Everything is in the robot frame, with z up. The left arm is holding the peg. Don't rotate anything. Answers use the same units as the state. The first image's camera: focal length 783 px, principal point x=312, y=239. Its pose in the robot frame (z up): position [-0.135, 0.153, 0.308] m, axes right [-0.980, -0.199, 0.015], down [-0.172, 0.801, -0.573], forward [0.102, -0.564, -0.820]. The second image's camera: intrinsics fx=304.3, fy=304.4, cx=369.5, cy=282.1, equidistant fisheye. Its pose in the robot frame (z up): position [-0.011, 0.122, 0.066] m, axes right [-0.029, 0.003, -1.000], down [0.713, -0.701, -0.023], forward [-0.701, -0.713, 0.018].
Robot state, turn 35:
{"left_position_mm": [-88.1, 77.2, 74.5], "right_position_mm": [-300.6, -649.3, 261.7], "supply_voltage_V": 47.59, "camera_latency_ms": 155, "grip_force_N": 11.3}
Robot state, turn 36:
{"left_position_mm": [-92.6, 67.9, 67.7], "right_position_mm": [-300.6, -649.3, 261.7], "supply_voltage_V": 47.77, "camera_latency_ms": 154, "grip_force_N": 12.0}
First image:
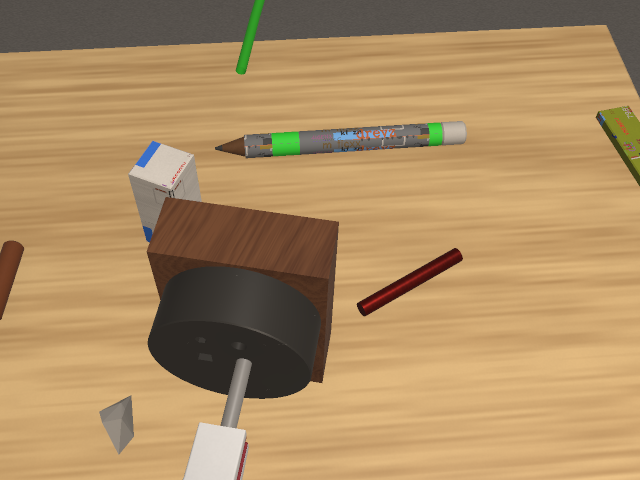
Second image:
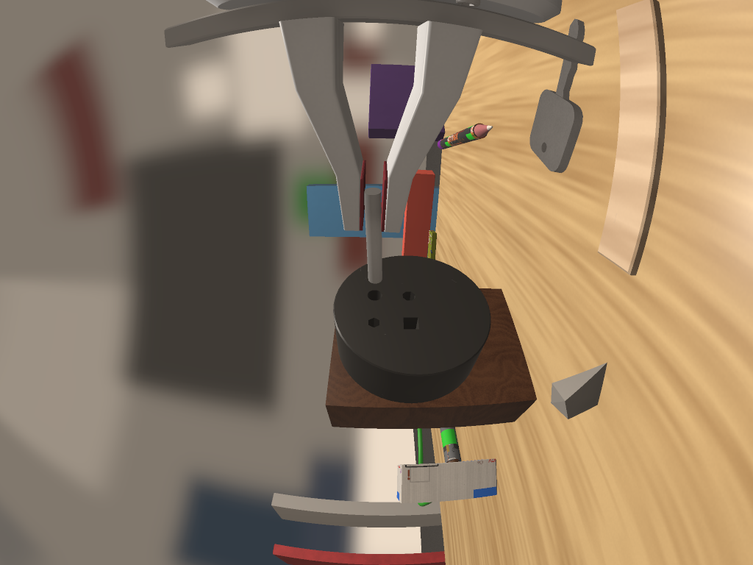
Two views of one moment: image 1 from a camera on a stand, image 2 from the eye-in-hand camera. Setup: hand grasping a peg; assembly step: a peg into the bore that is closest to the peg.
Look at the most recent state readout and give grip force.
12.0 N

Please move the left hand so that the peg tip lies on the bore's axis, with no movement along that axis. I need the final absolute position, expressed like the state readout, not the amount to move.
[-89.5, 68.0, 67.8]

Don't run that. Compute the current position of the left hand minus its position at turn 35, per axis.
[-4.5, -9.3, -6.8]
